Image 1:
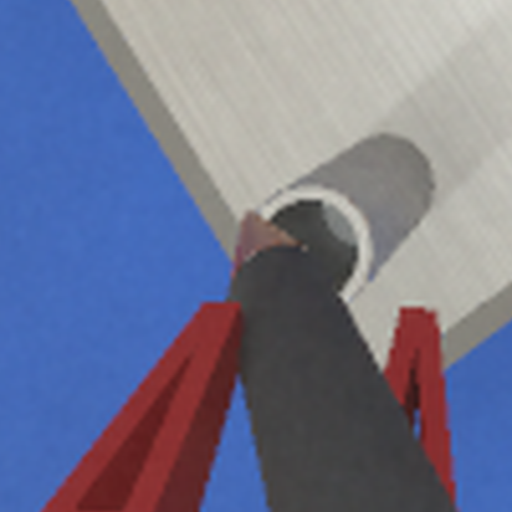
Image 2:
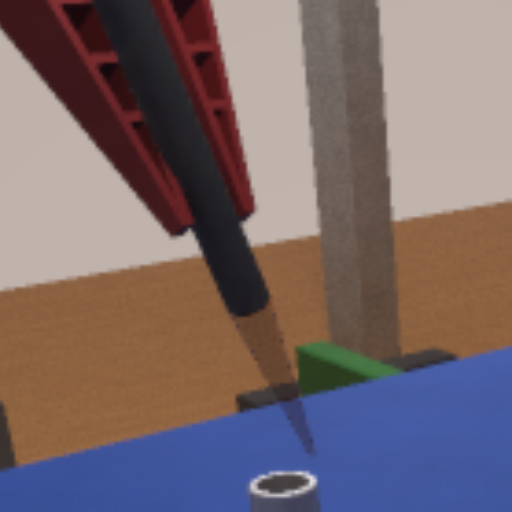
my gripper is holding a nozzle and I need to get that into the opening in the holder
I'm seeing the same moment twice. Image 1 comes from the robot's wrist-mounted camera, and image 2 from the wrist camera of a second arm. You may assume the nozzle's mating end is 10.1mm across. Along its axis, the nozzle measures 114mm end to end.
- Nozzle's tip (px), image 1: (250, 218)
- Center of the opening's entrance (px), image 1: (307, 252)
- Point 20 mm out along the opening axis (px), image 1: (268, 286)
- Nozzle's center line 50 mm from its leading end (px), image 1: (288, 321)
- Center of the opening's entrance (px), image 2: (282, 483)
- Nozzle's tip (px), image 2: (311, 452)
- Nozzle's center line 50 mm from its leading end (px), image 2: (234, 268)
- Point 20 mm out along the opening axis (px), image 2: (274, 404)
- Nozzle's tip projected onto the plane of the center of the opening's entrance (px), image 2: (314, 480)
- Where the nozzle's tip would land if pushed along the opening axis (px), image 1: (264, 209)

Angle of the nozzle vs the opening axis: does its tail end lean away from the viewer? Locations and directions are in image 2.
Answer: No

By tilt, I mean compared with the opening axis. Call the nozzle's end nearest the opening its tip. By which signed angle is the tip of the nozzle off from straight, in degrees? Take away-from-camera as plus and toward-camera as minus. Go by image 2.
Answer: +11.4°

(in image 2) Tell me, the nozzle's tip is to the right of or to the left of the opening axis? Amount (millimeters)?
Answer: Right, 8 mm

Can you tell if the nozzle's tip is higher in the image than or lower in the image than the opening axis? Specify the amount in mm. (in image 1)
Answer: Higher, 5 mm
